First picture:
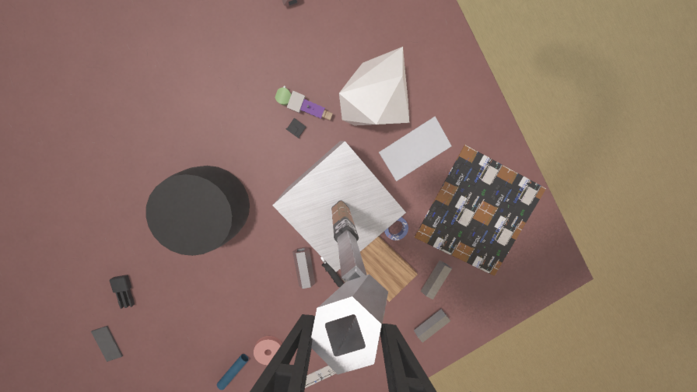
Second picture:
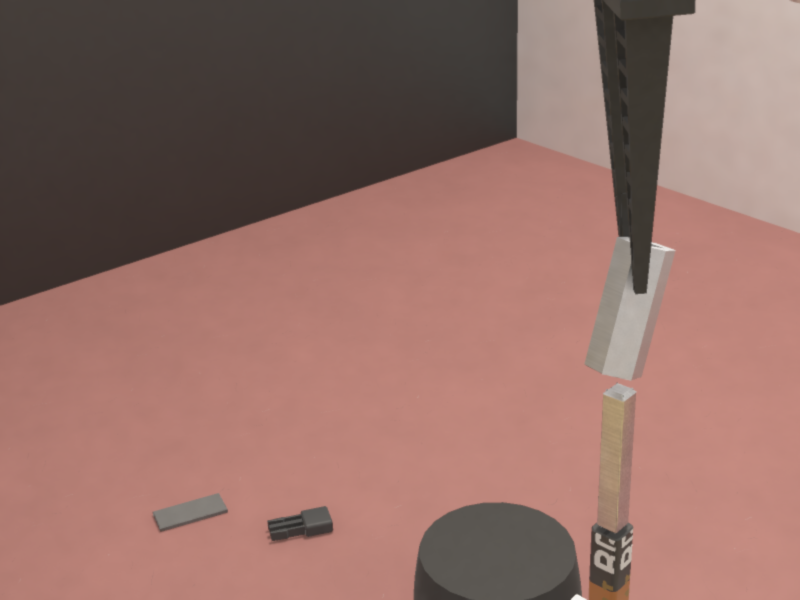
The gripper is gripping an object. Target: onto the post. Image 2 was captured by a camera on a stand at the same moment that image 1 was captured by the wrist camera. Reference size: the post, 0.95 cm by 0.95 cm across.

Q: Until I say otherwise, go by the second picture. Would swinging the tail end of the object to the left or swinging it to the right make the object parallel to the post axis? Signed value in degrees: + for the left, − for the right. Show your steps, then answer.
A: Leading end at (612, 371)
30 mm back along its center line: (632, 294)
If it were straight, that would be at (616, 300)
The difference has a component of 16.3 px to the right
At about 2.77 px/mm, that's 16.3 / 2.77 = 5.9 mm
Its tail end leans asin(5.9 / 30) = 11° that way, so its leading end points to the left
Final answer: 11

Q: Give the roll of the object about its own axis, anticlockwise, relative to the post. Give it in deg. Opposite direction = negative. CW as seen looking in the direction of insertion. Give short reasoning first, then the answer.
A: Across its leading end, its midline runs from (592, 369) to (632, 372)
Matched to the post, that would run from (599, 372) to (625, 369)
So it's rolled about 21° clockwise
Final answer: -21

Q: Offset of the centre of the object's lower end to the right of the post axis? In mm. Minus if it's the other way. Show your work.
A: Leading end at (612, 371), post at (619, 388)
Gap along the axis ≈ 10.1 mm
Pushed straight on, it lands at (611, 394)
Its miss has a component of 8.0 px to the left
Scale that way ≈ 2.67 px/mm
Offset = 8.0 / 2.67 = 3.0 mm
Final answer: -3.0

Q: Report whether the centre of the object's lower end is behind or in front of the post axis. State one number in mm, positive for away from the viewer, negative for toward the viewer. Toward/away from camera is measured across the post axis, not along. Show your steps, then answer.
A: The second picture: leading end at (612, 371), post at (619, 388)
The first picture: leading end at (364, 298), post at (355, 280)
Let g be the gap along the axis, d the offset away from the second picture's camera, and s the offset to the right in the second picture
s ≈ -3.0 mm
In the second picture it looks 6.4 mm out along the axis: 0.86 g + 0.52 d = 6.4
In the first picture it looks 2.5 mm across the axis (right is positive): -0.88 d + 0.48 s = 2.5
Solving: g = 10.1 mm, d = -4.5 mm
Final answer: -4.5

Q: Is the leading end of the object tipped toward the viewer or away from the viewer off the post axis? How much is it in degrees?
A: toward, 18°

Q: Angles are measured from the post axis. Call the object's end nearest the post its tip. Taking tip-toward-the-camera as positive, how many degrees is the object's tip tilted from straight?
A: 18 degrees

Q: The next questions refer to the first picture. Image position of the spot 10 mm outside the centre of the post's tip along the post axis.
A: (357, 290)

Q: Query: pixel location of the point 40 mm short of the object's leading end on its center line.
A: (350, 325)

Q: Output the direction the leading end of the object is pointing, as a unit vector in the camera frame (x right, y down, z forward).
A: [0.17, 0.11, 0.98]

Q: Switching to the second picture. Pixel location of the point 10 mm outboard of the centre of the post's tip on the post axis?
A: (621, 366)

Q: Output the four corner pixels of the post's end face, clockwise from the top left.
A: (605, 389), (616, 381), (634, 387), (623, 396)

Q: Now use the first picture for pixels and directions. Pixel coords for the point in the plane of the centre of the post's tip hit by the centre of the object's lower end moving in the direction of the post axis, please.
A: (362, 288)
